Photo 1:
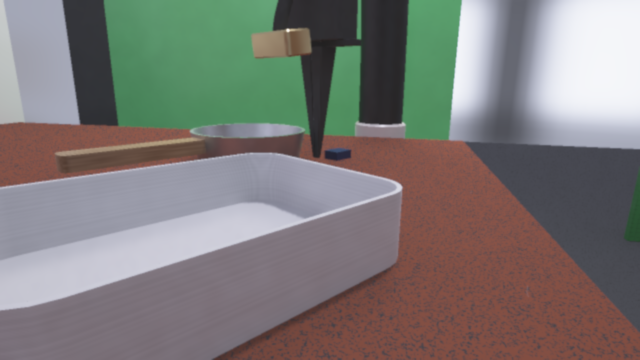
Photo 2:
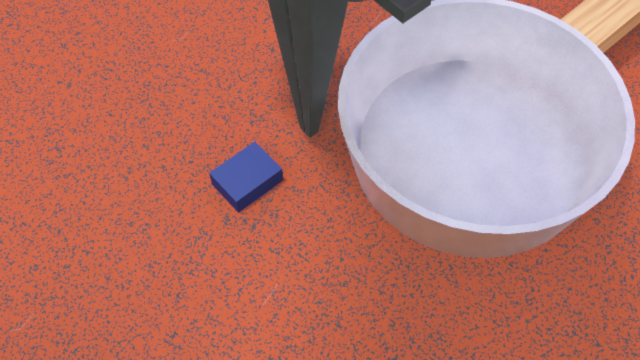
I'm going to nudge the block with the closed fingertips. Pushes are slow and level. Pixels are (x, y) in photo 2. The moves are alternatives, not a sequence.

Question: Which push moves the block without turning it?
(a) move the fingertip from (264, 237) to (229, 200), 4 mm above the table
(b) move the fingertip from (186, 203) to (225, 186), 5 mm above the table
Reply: (b)

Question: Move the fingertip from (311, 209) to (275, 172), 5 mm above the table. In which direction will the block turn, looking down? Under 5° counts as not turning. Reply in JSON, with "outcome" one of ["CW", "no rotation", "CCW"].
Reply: {"outcome": "CCW"}

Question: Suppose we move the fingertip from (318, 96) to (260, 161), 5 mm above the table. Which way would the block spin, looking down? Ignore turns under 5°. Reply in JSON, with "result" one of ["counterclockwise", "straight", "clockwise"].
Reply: {"result": "straight"}

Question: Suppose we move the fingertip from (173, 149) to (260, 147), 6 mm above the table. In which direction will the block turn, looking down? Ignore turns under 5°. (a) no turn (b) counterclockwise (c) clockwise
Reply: c

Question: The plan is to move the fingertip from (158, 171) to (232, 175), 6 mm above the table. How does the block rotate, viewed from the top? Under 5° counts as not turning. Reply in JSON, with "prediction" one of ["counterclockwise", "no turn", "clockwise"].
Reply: {"prediction": "counterclockwise"}

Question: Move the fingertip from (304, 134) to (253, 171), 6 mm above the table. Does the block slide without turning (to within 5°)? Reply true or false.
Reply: true

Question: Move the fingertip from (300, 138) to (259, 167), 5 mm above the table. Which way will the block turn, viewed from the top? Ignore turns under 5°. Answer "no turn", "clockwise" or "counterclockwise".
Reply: no turn

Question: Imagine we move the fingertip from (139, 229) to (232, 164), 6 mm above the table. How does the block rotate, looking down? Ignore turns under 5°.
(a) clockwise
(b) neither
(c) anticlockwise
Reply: a

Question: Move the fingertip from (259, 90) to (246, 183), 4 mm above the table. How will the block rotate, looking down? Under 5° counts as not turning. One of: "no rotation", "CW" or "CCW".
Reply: CW

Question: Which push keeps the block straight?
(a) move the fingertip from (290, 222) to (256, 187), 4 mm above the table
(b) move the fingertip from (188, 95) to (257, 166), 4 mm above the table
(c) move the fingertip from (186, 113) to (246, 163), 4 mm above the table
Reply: (a)
